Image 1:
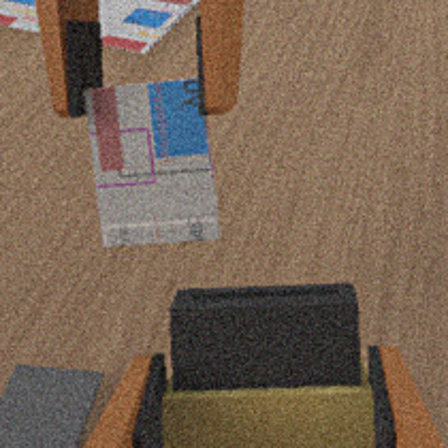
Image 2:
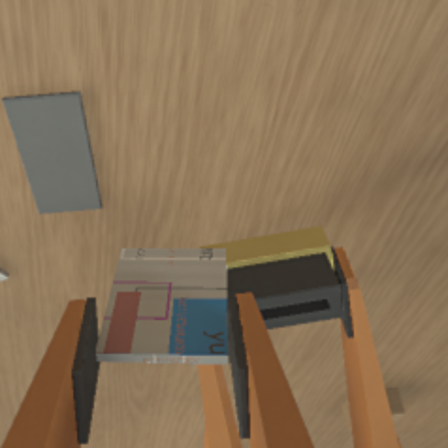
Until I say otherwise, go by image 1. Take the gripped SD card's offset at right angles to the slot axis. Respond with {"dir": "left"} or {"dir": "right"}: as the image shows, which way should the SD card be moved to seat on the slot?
{"dir": "right"}

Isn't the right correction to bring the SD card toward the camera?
Yes

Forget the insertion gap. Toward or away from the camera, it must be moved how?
Toward the camera

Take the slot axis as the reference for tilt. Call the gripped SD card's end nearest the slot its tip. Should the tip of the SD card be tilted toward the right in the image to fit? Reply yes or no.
no

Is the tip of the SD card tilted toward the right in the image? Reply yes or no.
yes

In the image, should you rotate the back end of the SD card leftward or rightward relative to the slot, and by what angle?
Rightward, 4°
